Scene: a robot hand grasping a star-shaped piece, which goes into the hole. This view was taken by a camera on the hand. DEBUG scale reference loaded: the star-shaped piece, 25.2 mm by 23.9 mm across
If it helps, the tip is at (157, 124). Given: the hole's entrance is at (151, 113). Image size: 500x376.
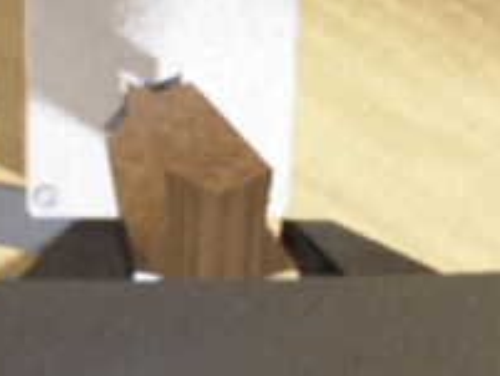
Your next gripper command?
It's lined up and straight, so push it straight in.
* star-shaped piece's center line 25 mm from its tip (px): (169, 148)
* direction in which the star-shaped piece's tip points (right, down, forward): [0.01, -0.24, 0.97]
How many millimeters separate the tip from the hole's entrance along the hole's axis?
Hard to tell from nearly end-on: about 0 to 22 mm. A side view would settle it.
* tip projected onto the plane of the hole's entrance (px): (151, 113)
